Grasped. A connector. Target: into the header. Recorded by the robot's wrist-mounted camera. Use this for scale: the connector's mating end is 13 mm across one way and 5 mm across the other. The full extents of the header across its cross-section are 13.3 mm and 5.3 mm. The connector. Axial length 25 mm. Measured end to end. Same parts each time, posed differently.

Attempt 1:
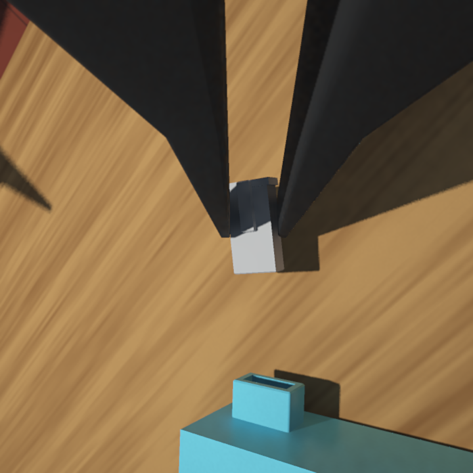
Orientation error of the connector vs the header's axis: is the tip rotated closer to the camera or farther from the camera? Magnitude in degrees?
Farther, 1 deg
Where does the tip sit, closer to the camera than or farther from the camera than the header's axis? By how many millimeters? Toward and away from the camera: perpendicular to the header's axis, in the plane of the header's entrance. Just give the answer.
Farther, 2 mm
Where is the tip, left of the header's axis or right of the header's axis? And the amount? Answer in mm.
Left, 4 mm
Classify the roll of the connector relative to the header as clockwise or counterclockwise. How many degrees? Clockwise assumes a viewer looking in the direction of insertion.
Counterclockwise, 1 deg
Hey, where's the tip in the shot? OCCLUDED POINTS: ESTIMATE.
(259, 272)
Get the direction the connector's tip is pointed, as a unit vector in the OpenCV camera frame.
[0.10, 0.99, 0.00]

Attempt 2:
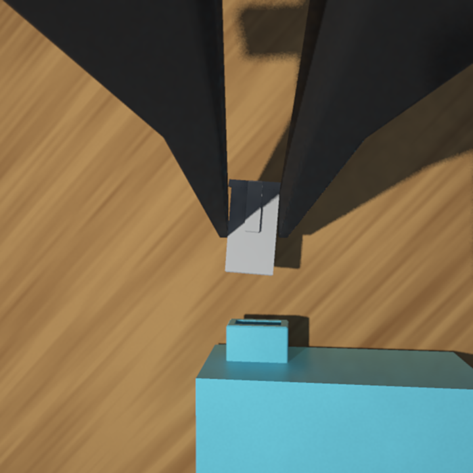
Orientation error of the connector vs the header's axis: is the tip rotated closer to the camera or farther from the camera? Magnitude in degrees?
0 deg
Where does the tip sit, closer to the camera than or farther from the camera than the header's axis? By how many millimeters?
Closer, 5 mm
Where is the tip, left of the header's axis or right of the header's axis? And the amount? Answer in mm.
Left, 2 mm
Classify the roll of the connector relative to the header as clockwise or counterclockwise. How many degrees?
Counterclockwise, 2 deg
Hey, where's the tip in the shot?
(249, 272)
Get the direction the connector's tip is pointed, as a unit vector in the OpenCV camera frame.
[-0.07, 1.00, 0.06]

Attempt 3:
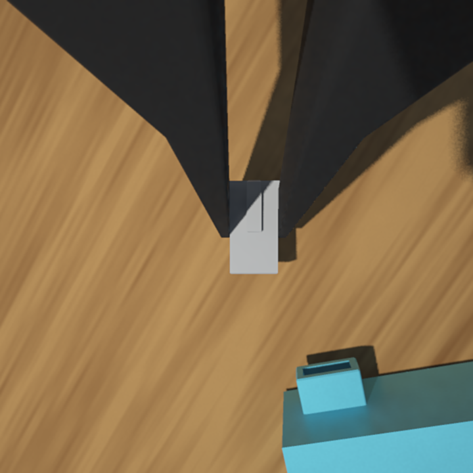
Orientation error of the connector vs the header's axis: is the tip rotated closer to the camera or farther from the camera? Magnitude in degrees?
Closer, 4 deg
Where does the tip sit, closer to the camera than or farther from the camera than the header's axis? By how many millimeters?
0 mm
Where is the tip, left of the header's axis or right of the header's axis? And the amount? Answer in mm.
Left, 14 mm
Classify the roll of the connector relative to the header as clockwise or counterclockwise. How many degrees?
Counterclockwise, 7 deg
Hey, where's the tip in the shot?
(253, 272)
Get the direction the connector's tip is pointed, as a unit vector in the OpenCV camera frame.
[0.00, 1.00, 0.05]

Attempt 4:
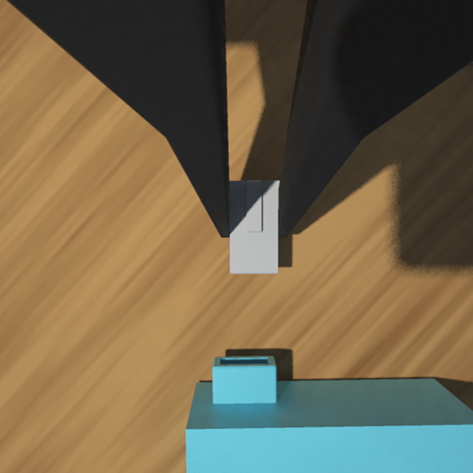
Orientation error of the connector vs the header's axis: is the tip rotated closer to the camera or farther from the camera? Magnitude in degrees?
0 deg
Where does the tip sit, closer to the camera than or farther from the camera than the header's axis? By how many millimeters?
0 mm
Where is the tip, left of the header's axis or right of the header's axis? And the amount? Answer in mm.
Right, 3 mm
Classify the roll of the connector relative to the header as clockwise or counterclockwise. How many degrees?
0 deg
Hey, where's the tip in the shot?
(253, 272)
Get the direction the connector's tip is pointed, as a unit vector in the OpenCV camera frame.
[0.00, 1.00, 0.05]

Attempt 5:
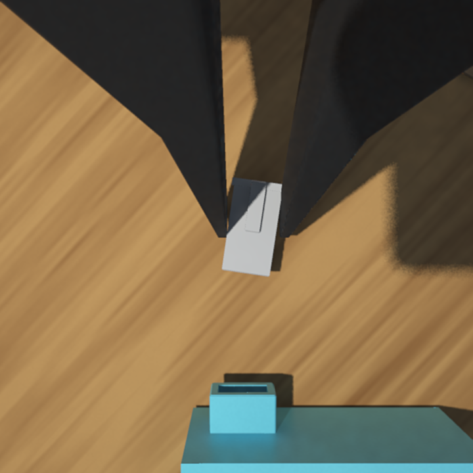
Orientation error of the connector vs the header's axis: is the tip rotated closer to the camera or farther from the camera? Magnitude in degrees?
0 deg
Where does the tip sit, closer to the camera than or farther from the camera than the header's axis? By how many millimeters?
Farther, 5 mm
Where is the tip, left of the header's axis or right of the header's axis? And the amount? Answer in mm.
Right, 1 mm
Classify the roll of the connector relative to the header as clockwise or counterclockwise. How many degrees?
0 deg
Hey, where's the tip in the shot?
(245, 272)
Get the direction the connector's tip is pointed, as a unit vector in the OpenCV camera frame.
[-0.14, 0.99, 0.05]

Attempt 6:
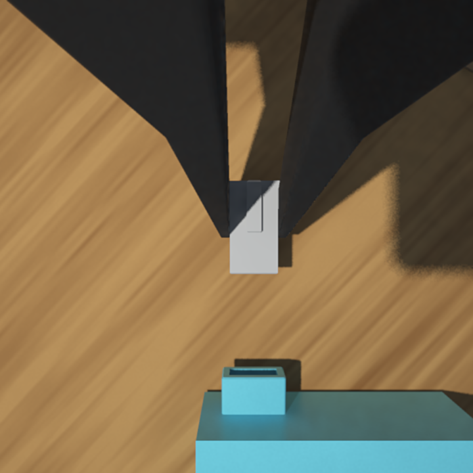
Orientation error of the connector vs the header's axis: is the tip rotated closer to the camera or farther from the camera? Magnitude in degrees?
0 deg
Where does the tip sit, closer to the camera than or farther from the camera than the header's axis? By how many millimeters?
0 mm
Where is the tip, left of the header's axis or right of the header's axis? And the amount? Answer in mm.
0 mm
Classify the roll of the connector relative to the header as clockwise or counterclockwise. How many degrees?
0 deg
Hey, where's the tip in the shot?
(253, 272)
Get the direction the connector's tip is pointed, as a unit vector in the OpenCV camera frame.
[0.00, 1.00, 0.05]

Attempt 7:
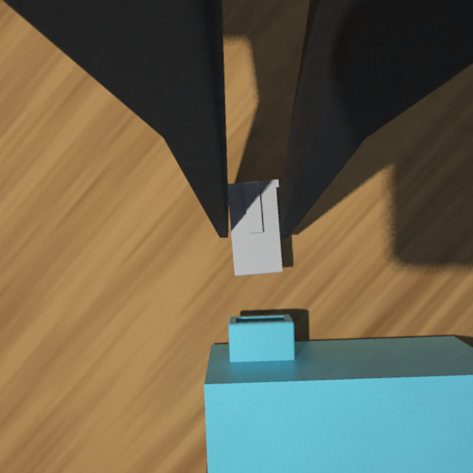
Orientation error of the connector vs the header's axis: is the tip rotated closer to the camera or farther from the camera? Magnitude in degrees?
Farther, 2 deg
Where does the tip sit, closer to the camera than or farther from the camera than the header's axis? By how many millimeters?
Farther, 3 mm
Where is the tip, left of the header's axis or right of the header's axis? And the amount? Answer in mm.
0 mm
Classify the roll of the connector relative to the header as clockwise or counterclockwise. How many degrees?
0 deg
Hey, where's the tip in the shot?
(258, 272)
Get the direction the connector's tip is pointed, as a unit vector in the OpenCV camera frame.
[0.08, 0.99, 0.10]

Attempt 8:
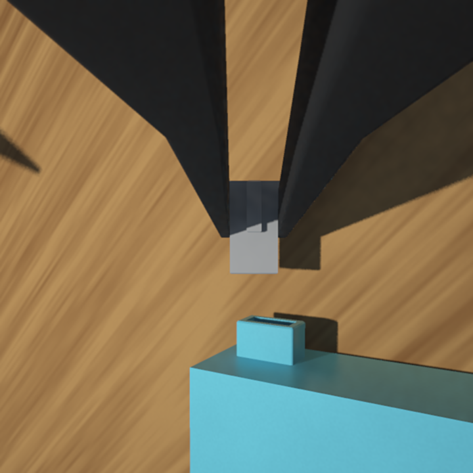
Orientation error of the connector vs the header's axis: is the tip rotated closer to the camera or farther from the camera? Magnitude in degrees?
0 deg
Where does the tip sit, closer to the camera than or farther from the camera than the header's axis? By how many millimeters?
Closer, 3 mm
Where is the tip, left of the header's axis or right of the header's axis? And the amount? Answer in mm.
Left, 5 mm
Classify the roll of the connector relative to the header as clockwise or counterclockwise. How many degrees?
Counterclockwise, 29 deg
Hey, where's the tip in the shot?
(253, 272)
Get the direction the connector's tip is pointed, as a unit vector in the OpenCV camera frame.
[0.00, 1.00, 0.05]
